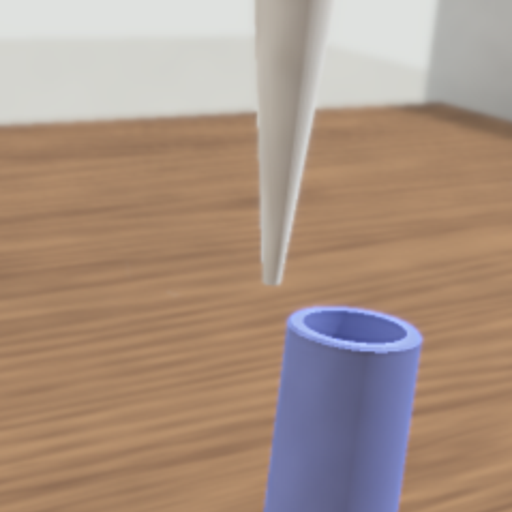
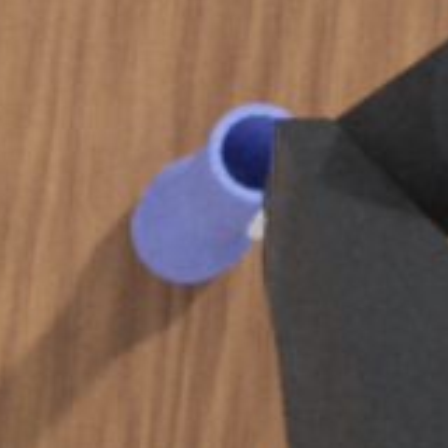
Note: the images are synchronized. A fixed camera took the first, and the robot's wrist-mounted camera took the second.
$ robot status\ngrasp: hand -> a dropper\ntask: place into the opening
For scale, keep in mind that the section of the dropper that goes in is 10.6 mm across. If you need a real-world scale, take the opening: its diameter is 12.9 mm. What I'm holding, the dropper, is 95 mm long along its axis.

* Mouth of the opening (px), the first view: (354, 326)
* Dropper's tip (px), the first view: (271, 282)
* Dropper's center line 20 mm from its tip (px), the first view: (285, 115)
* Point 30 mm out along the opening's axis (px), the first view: (386, 85)
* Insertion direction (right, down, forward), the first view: [-0.12, 0.97, 0.20]
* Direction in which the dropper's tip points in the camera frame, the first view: [-0.08, 0.97, 0.23]
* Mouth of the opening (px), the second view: (259, 152)
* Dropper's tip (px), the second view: (254, 231)
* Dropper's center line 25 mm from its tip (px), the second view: (291, 215)
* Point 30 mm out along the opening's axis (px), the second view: (306, 105)
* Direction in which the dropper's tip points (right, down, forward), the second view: [0.02, 0.12, 0.99]
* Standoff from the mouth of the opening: 7 mm
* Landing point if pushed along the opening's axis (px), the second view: (245, 237)
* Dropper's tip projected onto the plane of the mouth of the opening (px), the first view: (264, 338)

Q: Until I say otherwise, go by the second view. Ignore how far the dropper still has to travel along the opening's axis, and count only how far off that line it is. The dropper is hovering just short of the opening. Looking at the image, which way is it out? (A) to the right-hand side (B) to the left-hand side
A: B

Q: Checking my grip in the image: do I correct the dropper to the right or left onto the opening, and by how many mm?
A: Right, 3 mm

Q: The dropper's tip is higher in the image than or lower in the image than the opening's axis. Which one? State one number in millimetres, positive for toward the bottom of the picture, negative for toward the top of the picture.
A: +14

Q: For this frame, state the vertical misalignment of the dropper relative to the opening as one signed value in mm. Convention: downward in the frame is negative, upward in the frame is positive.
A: -14 mm

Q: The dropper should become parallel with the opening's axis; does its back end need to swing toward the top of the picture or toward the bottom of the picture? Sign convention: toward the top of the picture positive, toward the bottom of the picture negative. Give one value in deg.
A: +3

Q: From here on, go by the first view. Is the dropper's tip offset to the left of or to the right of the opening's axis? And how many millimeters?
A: Left, 11 mm

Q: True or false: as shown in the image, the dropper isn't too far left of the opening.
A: False
